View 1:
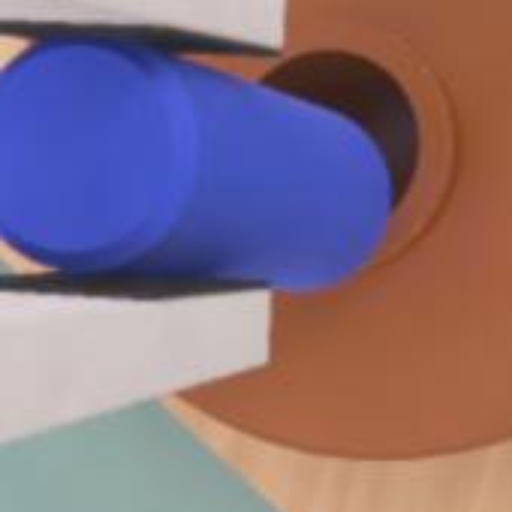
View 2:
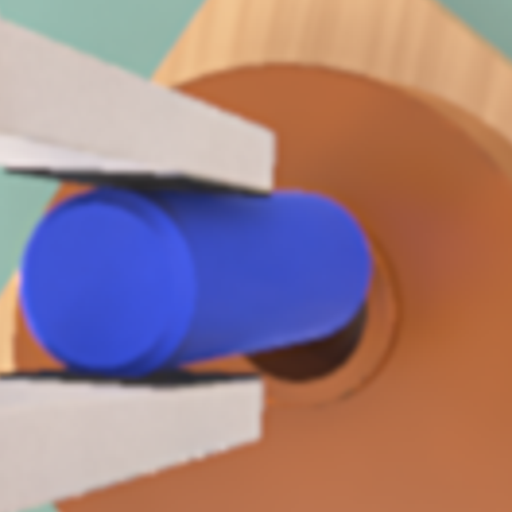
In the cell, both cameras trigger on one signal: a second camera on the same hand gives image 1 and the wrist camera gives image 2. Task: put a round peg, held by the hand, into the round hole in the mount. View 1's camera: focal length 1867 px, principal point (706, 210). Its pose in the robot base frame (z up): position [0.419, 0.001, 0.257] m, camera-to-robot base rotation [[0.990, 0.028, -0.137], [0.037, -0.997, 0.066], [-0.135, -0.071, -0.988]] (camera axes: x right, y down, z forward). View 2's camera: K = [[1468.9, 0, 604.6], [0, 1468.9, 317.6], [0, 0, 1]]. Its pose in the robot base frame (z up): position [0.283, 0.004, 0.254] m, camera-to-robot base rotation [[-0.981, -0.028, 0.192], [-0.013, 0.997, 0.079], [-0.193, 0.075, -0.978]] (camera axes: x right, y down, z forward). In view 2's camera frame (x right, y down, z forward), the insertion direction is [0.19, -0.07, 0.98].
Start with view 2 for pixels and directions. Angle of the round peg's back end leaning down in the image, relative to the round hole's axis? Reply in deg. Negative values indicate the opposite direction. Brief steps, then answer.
Tip at (306, 265)
30 mm back along its center line: (194, 276)
If it were straight, that would be at (194, 276)
The difference has a component of 0.0 px down in the image
At about 9.51 px/mm, that's 0.0 / 9.51 = 0.0 mm
Its back end leans asin(0.0 / 30) = 0° that way
=> 0
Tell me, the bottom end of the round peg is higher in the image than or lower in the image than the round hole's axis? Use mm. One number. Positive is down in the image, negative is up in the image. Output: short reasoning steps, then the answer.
Tip at (306, 265), round hole at (295, 307)
Gap along the axis ≈ 0.3 mm
Pushed straight in, it lands at (307, 265)
Its miss has a component of 41.0 px up in the image
Scale that way ≈ 7.96 px/mm
Offset = 41.0 / 7.96 = 5.2 mm
=> -5.2
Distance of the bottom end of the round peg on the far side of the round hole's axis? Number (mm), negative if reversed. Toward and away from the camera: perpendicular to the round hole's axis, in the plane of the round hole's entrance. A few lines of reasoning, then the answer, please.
View 2: tip at (306, 265), round hole at (295, 307)
View 1: tip at (306, 199), round hole at (325, 145)
Let g be the gap along the axis, d the offset away from view 2's camera, and s the offset downward in view 2
s ≈ -5.1 mm
In view 2 it looks -2.2 mm out along the axis: 0.4 g + 0.92 d + 0.03 s = -2.2
In view 1 it looks 0.2 mm out along the axis: 0.35 g - 0.86 d + 0.38 s = 0.2
Solving: g = 0.3 mm, d = -2.4 mm
=> -2.4
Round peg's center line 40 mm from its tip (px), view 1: (128, 160)
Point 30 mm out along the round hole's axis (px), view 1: (204, 107)
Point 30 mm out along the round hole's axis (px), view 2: (182, 327)
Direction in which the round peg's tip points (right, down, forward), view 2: [0.19, -0.07, 0.98]
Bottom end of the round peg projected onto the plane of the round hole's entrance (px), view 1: (307, 200)
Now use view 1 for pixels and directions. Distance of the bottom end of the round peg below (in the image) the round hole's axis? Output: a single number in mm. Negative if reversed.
5.6
